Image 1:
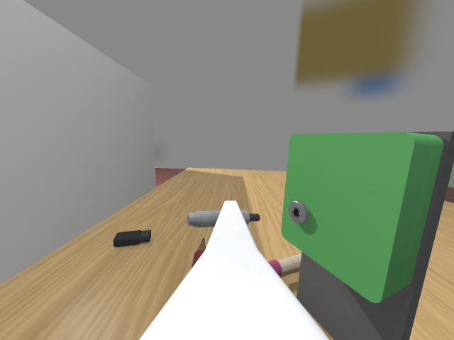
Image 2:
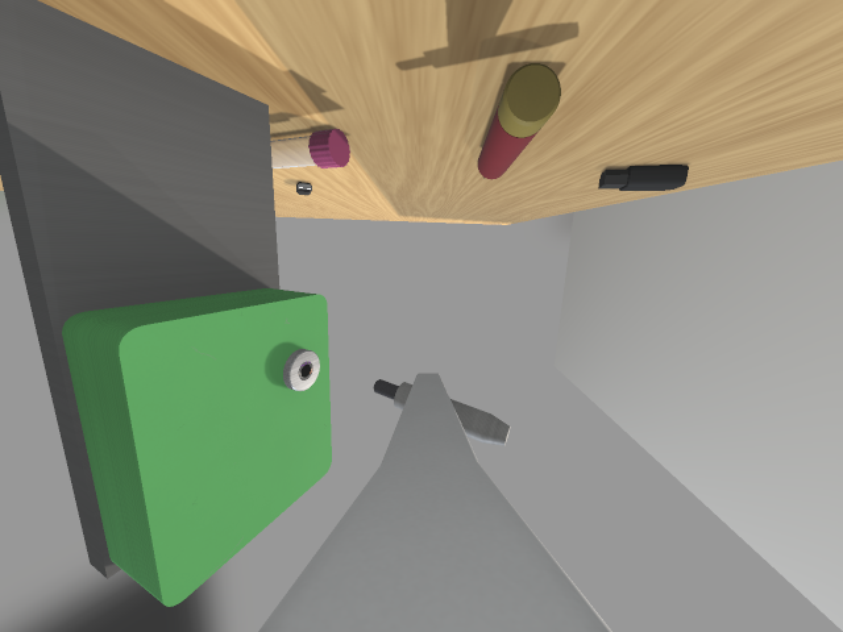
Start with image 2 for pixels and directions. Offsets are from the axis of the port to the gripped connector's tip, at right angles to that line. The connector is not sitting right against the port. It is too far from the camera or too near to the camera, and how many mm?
Too far from the camera, by 2.4 mm.
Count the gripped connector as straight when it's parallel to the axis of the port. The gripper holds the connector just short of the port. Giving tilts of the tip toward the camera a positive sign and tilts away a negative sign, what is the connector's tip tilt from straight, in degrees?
+4°
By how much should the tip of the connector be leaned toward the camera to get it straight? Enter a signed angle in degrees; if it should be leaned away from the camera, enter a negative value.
-4°
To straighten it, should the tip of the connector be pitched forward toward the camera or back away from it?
The tip should be pitched back away from the camera.
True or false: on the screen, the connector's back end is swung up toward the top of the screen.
False
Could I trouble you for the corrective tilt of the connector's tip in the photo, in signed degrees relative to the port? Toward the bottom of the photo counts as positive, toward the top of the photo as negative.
+6°
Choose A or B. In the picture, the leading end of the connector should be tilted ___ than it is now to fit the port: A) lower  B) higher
A
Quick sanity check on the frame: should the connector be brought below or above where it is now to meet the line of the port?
Below
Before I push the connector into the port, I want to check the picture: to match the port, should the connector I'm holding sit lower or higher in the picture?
lower
